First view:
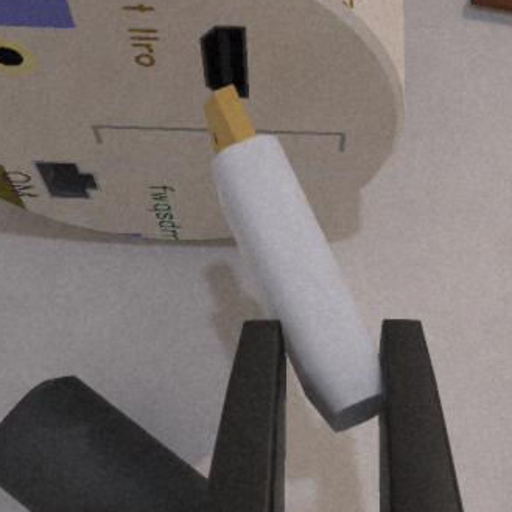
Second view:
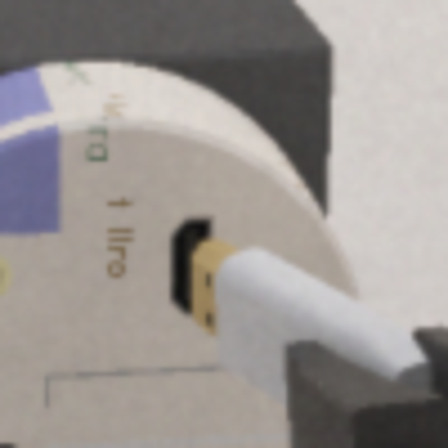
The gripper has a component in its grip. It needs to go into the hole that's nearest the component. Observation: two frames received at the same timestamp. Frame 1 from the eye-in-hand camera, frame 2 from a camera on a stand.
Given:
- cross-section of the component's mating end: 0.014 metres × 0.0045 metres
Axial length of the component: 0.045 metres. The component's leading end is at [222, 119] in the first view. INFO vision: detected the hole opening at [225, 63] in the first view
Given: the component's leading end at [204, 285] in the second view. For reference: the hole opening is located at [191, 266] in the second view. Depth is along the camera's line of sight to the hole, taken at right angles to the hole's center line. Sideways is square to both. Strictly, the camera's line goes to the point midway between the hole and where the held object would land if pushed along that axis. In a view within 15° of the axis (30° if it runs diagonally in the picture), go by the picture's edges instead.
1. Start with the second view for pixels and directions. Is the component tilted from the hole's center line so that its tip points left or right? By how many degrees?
left, 22 deg
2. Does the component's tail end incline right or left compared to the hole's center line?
right
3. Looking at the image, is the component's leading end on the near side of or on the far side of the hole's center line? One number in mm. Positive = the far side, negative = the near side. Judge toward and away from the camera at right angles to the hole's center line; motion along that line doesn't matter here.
-1.1
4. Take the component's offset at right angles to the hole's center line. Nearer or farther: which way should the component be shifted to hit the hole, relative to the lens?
Farther
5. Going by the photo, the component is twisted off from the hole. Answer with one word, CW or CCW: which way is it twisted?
CCW
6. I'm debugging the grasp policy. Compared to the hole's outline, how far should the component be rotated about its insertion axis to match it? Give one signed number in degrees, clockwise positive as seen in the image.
3°
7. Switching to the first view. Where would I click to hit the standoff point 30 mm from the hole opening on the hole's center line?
[215, 258]
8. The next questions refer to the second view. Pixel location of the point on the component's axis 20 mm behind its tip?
[290, 336]
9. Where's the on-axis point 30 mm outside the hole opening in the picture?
[232, 354]
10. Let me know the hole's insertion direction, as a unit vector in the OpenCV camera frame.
[-0.10, -0.30, 0.95]
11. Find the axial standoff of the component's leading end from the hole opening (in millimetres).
9.8 mm
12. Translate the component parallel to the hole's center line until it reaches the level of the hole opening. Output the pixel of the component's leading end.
[191, 259]
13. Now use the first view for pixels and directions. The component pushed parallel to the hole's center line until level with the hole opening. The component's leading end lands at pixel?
[225, 58]
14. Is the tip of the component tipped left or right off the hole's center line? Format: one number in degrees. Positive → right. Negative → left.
-24
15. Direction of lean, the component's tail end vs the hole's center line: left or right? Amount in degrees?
right, 24 deg
